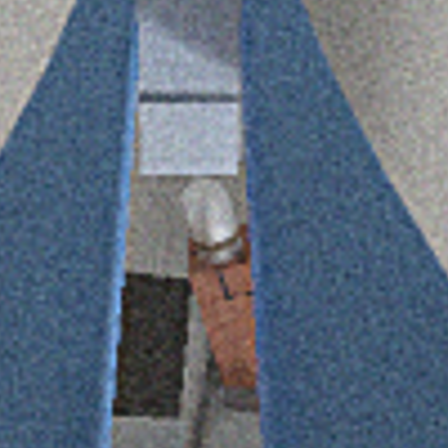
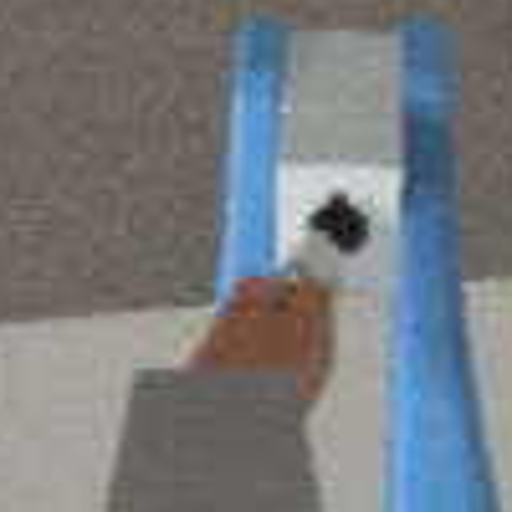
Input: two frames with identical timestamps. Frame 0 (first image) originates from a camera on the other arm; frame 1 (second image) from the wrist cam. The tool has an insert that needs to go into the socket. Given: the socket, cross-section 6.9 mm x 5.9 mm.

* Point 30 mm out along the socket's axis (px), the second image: (328, 422)
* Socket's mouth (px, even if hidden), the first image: (189, 141)
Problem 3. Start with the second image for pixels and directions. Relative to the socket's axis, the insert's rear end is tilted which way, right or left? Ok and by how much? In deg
15° left
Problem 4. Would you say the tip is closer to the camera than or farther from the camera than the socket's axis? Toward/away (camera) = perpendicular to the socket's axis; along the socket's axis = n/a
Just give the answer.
Closer
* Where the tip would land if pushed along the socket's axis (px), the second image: (321, 213)
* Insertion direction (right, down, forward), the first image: [0.00, -0.89, -0.45]
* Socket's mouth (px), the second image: (337, 229)
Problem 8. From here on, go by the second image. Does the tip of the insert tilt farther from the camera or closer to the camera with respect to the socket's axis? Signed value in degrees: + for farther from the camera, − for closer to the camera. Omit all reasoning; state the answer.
-3
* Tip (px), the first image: (202, 192)
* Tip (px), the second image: (317, 264)
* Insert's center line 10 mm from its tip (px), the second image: (284, 327)
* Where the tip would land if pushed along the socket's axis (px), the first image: (202, 134)
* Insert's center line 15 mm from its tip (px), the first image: (232, 287)
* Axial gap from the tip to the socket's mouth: 8.7 mm
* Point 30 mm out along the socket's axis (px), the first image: (190, 334)
